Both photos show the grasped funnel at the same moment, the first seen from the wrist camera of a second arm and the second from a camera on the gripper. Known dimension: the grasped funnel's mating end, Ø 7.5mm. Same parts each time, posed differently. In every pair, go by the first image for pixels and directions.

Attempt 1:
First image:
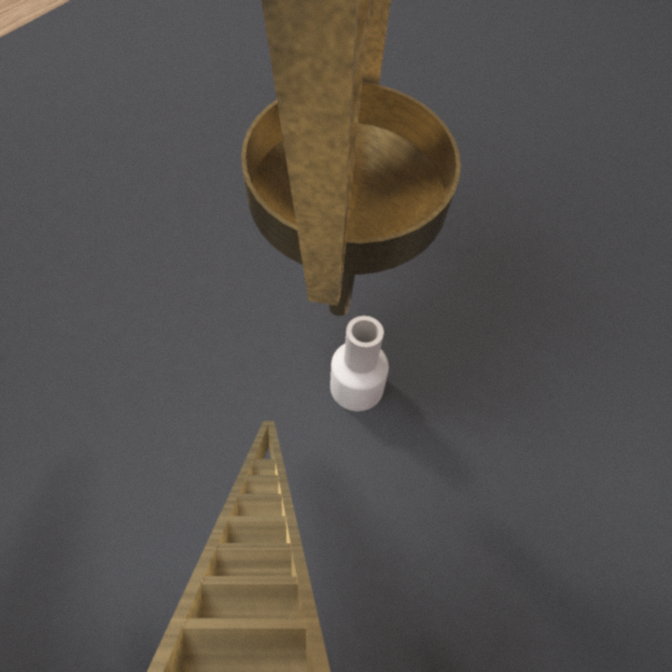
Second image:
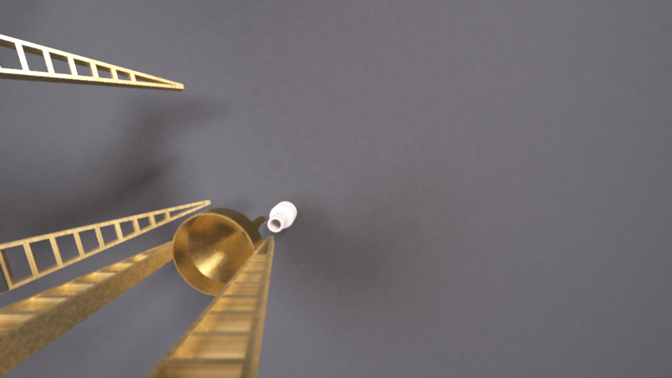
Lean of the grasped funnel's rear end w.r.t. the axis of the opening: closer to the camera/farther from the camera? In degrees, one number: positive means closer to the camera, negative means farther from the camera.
6
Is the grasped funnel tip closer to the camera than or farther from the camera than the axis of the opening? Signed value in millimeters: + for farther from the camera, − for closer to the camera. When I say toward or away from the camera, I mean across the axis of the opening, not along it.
-4.2
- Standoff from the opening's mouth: 17.5 mm

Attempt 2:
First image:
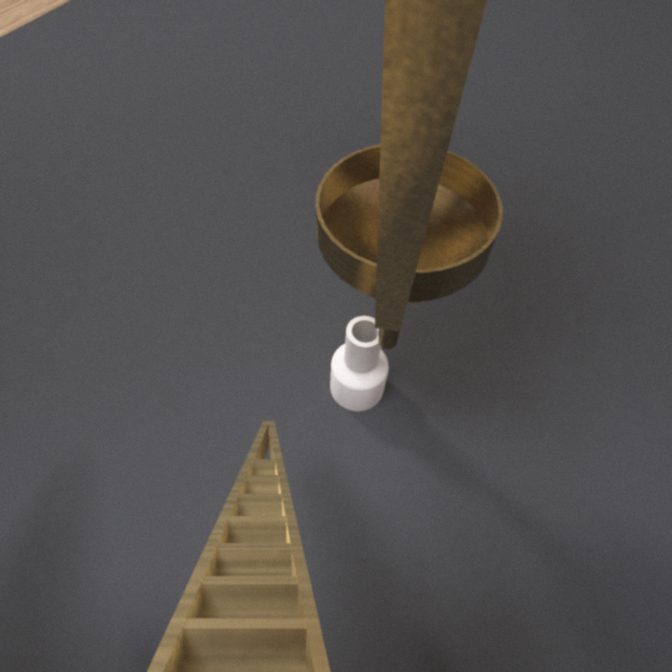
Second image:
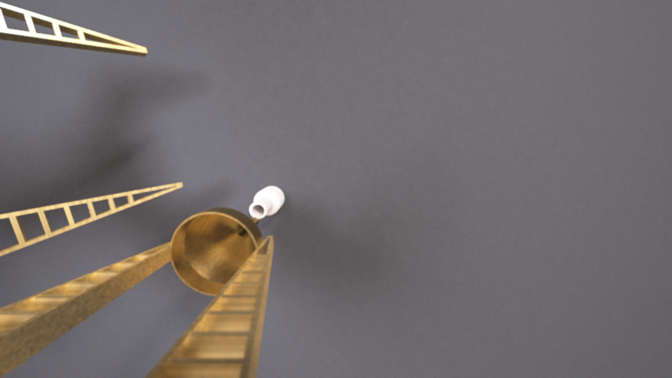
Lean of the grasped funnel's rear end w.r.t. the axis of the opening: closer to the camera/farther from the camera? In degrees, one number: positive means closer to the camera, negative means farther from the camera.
0
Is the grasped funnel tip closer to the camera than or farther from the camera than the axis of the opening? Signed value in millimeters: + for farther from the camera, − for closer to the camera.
-2.6
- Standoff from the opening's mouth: 0.5 mm

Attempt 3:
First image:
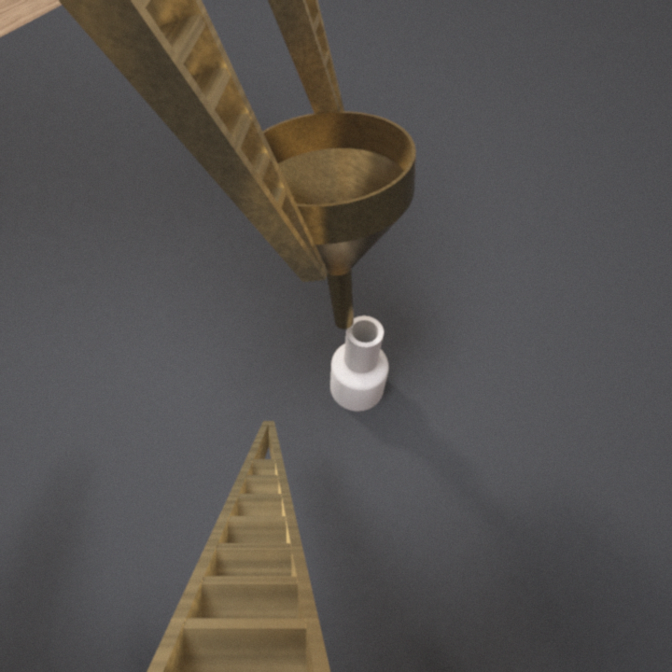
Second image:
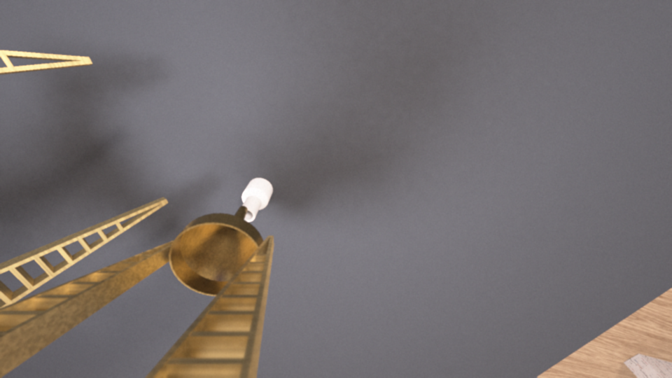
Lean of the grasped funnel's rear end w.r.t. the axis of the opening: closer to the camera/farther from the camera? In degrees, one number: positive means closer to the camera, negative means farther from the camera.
-7
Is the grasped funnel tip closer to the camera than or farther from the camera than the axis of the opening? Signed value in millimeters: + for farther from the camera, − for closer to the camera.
0.2
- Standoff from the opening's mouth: 3.5 mm

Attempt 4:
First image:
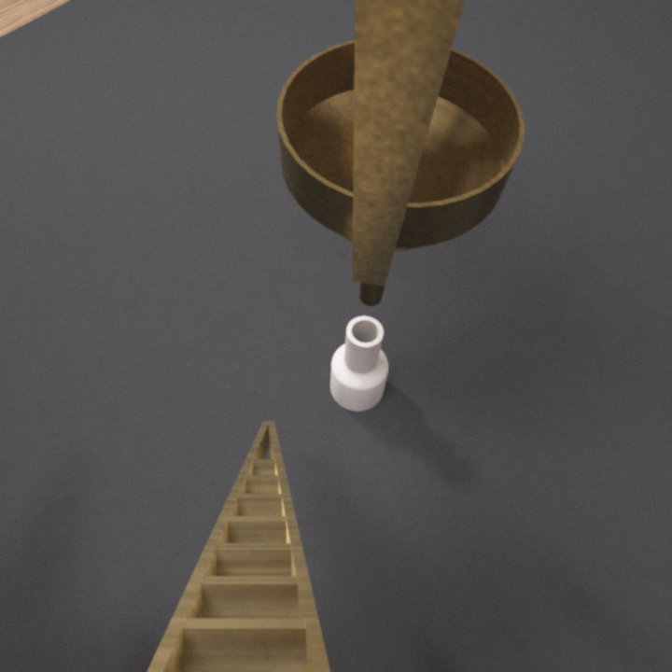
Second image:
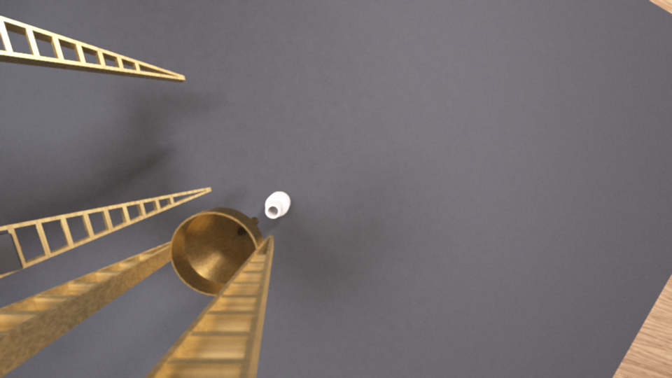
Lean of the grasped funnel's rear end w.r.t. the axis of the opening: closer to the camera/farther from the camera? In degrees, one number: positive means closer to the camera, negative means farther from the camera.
5
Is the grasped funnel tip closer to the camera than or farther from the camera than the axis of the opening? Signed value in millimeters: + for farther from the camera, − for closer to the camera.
-8.0
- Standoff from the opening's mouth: 29.0 mm

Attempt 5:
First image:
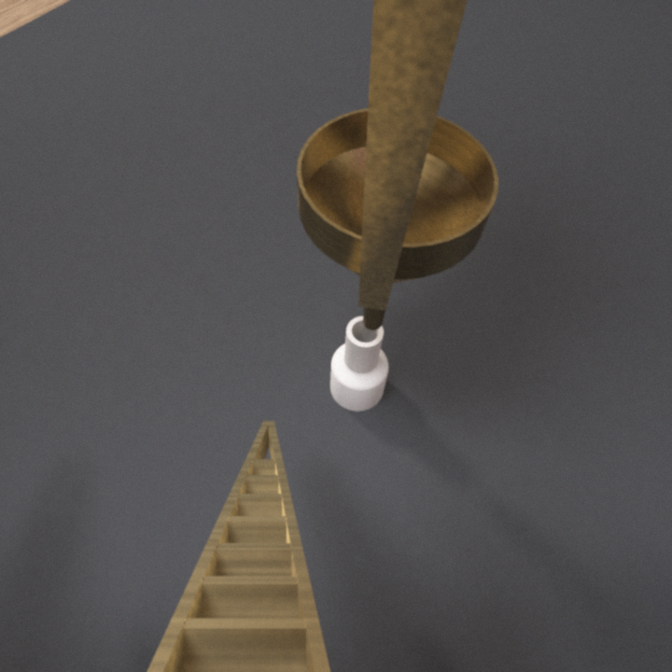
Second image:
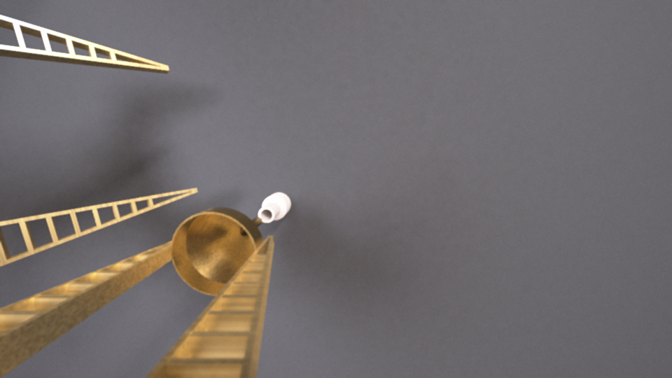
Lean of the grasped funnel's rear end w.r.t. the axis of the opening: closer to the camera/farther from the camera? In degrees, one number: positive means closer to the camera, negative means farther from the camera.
2
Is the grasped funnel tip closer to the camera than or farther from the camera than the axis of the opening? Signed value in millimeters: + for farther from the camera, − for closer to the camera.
-2.9
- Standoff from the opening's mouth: 10.1 mm

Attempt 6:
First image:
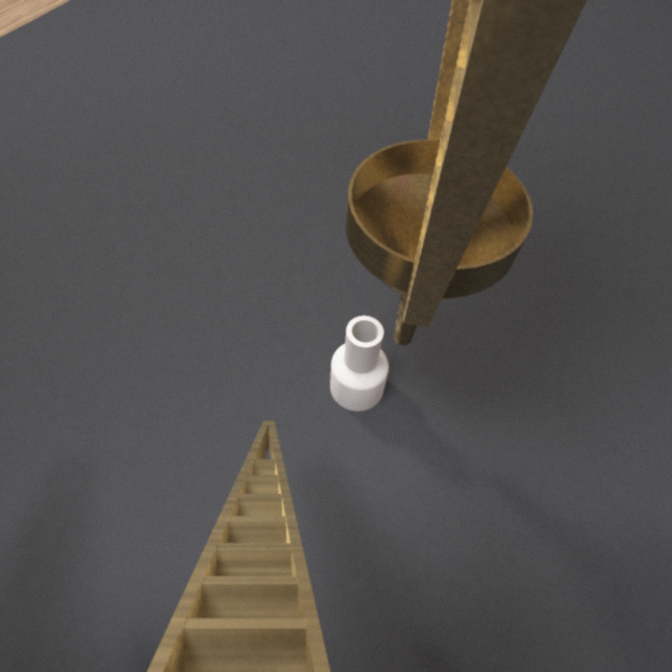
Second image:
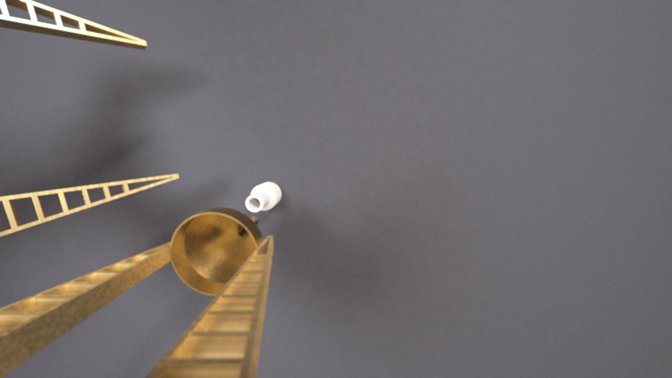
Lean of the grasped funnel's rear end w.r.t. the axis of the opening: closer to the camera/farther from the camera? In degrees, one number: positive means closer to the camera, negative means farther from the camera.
0
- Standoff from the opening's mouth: 0.6 mm
